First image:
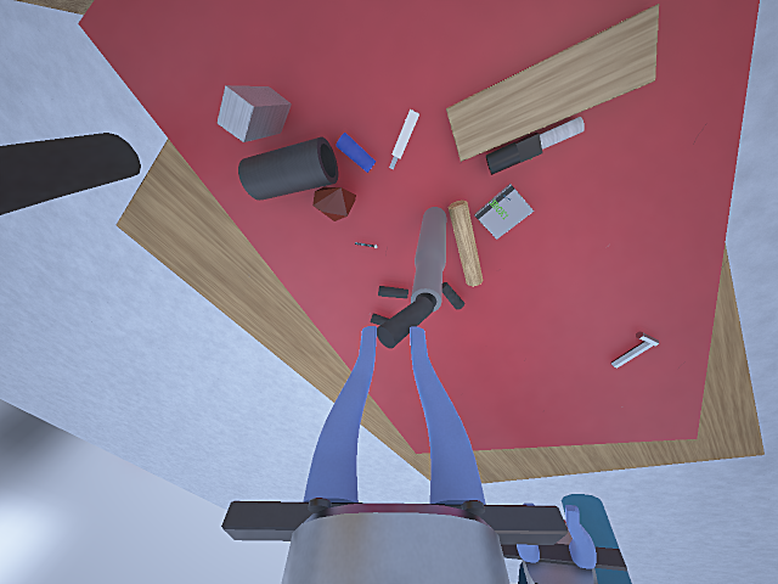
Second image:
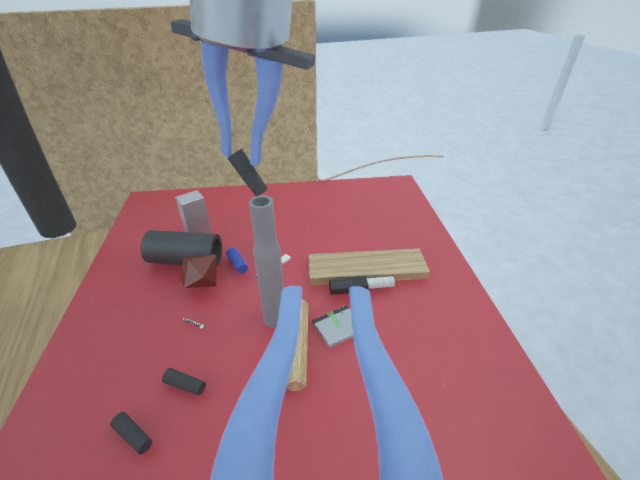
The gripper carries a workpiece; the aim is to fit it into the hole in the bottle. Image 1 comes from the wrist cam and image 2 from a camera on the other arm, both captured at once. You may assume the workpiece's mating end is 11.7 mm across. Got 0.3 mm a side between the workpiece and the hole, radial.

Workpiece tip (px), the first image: (425, 305)
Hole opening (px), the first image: (425, 301)
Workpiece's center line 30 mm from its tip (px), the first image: (389, 334)
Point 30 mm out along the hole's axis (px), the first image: (422, 337)
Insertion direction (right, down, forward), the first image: [0.17, -0.58, 0.80]
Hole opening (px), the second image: (261, 201)
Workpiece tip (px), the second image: (261, 192)
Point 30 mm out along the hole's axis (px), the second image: (256, 164)
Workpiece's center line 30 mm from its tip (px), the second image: (237, 157)
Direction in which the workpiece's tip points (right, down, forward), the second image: [0.51, 0.77, 0.39]
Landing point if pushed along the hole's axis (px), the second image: (262, 200)
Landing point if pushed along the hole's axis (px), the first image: (426, 298)
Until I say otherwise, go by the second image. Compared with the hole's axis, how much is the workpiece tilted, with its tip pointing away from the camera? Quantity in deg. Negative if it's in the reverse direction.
-17
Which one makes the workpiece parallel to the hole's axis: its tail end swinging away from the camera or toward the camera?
Toward
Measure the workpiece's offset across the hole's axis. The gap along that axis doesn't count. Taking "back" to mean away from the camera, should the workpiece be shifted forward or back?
forward
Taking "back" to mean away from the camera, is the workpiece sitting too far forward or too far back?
too far back
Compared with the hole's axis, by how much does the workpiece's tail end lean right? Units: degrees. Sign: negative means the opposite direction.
-28
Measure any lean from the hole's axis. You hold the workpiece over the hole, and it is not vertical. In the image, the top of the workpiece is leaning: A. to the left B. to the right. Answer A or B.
A
